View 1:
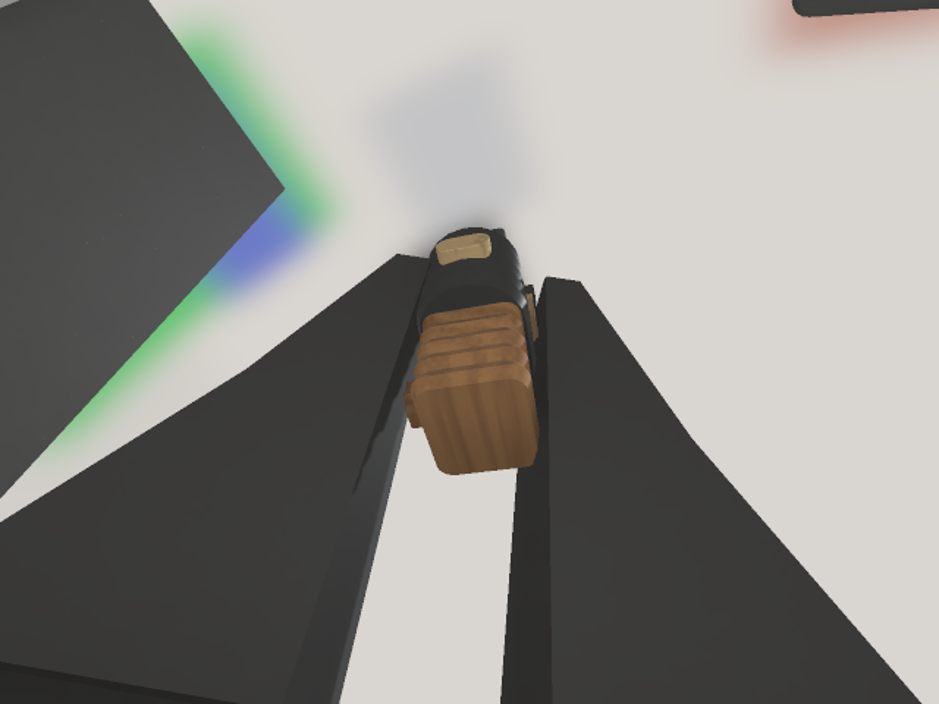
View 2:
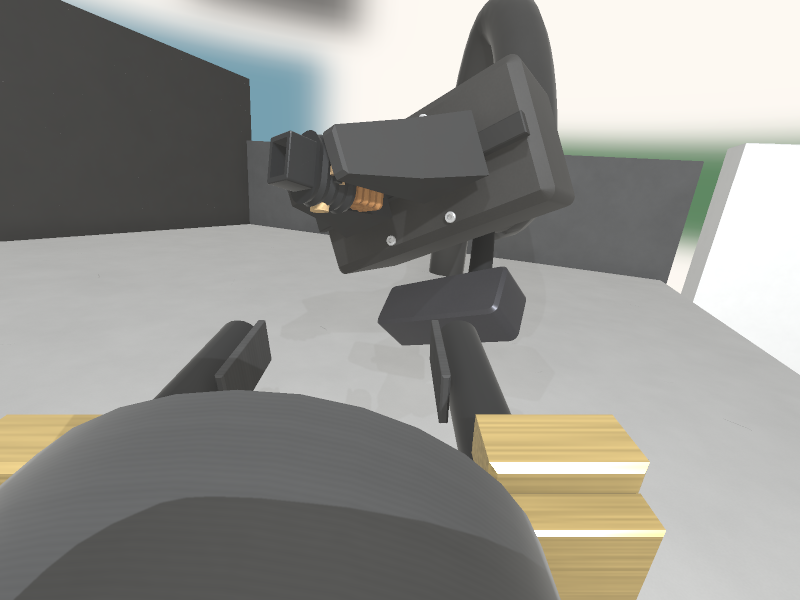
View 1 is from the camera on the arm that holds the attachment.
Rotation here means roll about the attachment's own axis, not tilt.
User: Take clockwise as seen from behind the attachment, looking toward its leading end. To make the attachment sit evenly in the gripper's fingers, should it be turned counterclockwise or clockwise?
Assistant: Clockwise
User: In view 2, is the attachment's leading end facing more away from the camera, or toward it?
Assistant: Toward
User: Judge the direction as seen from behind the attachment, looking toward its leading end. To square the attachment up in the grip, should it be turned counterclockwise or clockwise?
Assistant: Clockwise
